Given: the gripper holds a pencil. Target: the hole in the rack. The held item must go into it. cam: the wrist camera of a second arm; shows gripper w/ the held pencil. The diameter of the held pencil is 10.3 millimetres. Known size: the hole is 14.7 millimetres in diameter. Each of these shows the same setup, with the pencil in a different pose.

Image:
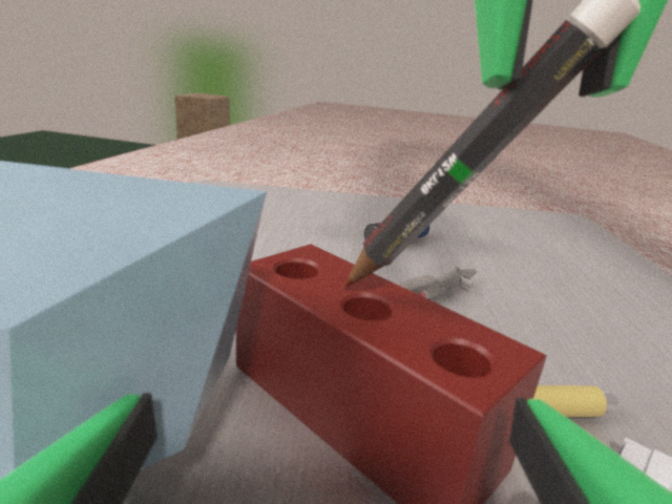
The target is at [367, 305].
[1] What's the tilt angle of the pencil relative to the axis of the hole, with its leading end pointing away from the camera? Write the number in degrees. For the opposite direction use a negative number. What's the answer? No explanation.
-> +10.6
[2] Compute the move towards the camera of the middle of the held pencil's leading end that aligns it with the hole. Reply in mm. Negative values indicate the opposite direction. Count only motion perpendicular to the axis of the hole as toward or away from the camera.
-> +5.6

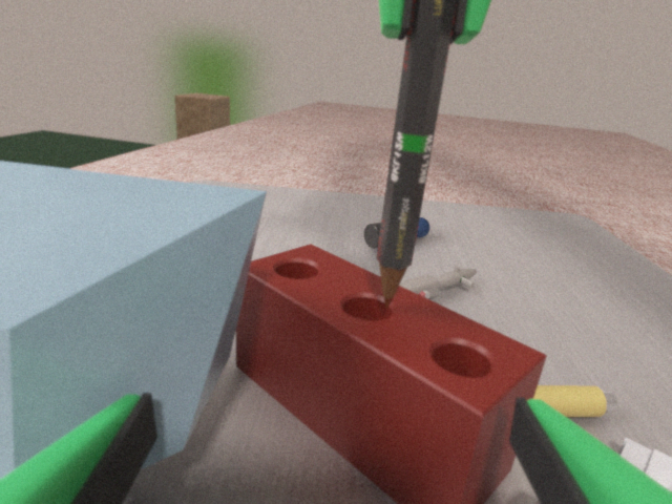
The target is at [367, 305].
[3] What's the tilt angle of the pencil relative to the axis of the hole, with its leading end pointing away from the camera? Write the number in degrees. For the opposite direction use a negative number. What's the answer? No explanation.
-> +2.0

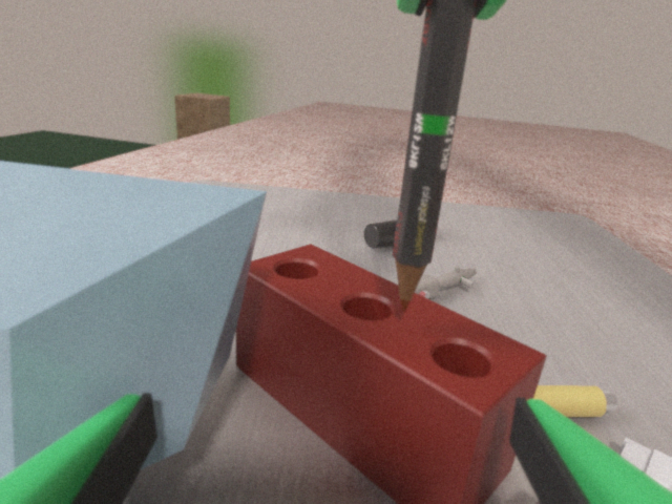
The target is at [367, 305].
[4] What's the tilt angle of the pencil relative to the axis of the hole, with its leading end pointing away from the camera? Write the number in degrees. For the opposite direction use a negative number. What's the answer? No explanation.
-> -1.1
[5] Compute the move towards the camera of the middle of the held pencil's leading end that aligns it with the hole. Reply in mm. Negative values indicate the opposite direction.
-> -9.5

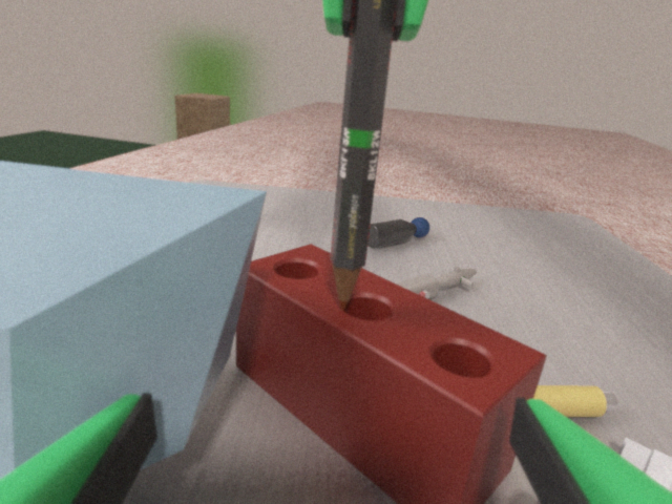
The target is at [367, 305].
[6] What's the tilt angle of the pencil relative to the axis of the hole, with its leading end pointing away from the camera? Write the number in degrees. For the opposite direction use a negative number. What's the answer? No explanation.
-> -1.2
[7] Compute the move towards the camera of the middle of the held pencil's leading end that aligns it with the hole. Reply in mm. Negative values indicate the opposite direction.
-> -4.5

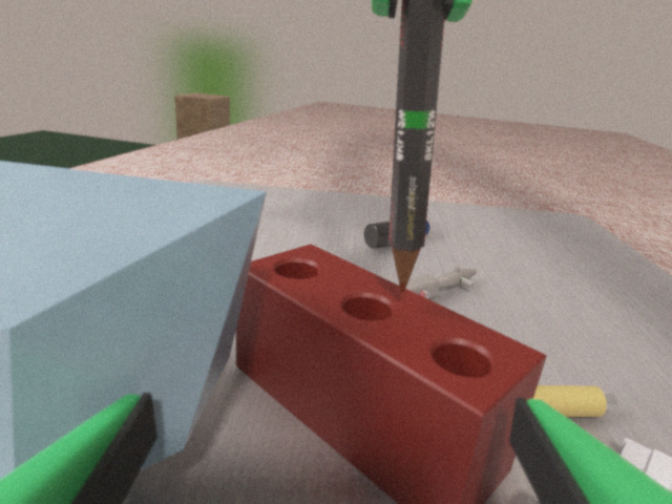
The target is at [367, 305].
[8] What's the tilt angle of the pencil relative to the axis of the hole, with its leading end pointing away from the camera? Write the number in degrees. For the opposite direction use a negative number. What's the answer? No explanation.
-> +0.7

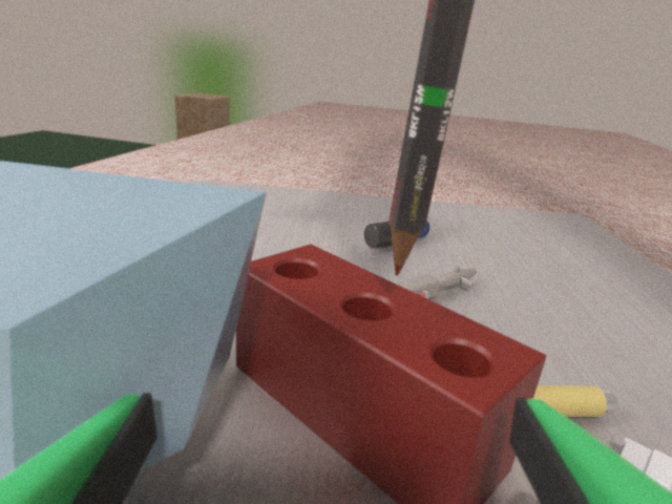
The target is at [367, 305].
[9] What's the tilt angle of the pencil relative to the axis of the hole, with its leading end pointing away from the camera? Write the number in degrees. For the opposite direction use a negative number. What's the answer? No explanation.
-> 0.0

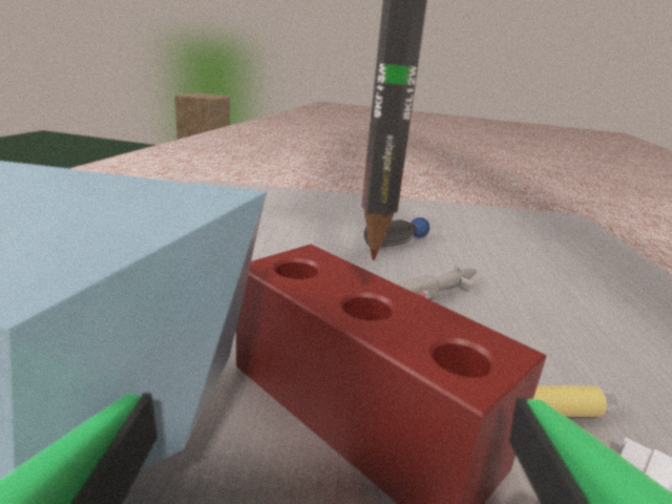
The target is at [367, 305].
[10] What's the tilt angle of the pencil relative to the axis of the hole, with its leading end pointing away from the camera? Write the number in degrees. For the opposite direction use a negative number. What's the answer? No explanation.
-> 0.0
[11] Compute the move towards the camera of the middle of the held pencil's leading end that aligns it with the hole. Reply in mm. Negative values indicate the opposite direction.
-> 0.0
